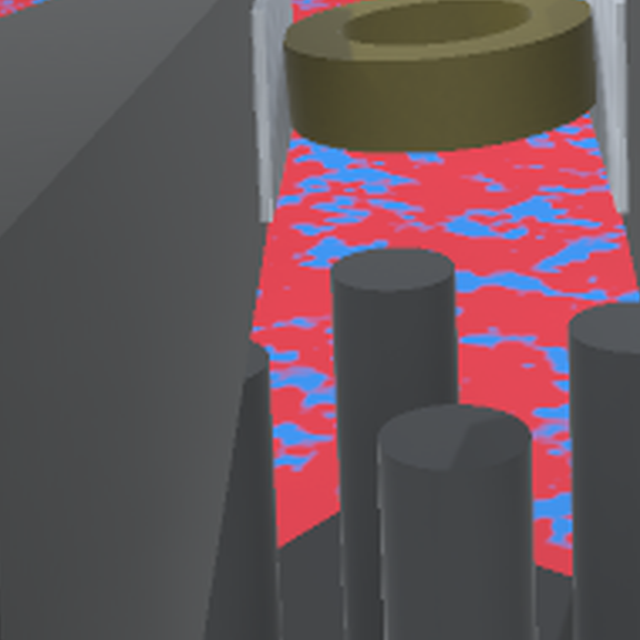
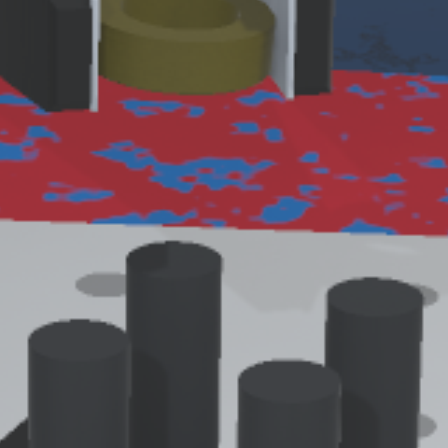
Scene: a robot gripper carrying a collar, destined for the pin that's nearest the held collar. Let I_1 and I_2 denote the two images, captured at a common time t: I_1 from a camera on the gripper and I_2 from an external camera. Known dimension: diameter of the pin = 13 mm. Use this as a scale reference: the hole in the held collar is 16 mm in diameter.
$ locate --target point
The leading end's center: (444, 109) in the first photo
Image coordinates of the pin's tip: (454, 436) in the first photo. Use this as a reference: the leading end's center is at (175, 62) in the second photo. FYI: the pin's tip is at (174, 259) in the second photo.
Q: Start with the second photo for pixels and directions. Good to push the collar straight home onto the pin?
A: Not yet. Swing the collar's top 3.7° left, pivoting on its leading end. Then push it straight on.
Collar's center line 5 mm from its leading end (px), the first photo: (438, 50)
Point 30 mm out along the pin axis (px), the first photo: (443, 90)
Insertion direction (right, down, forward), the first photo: [0.04, 0.99, 0.15]
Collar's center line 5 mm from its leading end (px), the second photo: (178, 26)
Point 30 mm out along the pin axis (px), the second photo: (176, 51)
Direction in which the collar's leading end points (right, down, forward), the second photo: [-0.11, 0.93, 0.36]
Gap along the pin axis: 28 mm
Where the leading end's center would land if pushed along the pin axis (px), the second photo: (173, 259)
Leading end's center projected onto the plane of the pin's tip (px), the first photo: (454, 436)

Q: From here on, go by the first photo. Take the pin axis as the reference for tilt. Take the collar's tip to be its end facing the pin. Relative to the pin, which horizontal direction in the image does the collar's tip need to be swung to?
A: Left

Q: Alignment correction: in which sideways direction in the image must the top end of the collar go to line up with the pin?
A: Right
